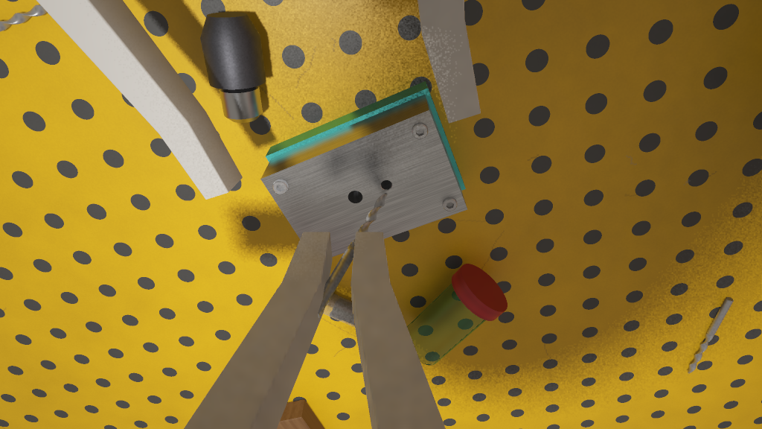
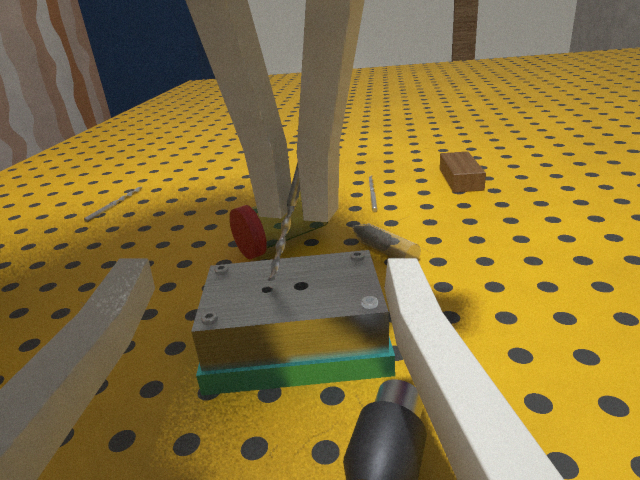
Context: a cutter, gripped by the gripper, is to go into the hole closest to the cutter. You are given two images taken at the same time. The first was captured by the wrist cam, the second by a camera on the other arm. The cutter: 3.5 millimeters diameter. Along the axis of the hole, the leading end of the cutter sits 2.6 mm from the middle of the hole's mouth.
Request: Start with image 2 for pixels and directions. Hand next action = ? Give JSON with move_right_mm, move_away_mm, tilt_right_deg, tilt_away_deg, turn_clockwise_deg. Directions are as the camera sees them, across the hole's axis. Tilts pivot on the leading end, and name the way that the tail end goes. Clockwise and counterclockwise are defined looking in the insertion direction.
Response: {"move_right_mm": -2.1, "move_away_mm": -2.3, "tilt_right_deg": -19, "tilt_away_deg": 5, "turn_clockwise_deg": 0}
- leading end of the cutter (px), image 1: [384, 195]
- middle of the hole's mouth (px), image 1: [386, 185]
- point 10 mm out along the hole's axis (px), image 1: [386, 198]
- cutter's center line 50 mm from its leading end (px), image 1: [327, 292]
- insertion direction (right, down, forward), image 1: [0.00, -0.53, 0.85]
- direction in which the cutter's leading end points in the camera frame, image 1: [0.33, -0.58, 0.75]
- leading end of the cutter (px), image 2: [271, 279]
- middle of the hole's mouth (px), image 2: [266, 289]
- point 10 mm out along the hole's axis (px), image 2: [263, 266]
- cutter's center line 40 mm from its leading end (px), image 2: [296, 184]
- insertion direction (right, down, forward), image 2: [0.09, 0.88, 0.46]
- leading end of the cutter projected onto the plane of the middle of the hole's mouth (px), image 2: [272, 285]
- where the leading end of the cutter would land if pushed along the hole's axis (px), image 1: [384, 192]
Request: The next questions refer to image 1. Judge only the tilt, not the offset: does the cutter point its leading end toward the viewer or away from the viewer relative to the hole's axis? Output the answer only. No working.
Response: toward
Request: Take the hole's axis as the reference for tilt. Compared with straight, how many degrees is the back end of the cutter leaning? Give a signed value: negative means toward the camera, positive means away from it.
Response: +6°
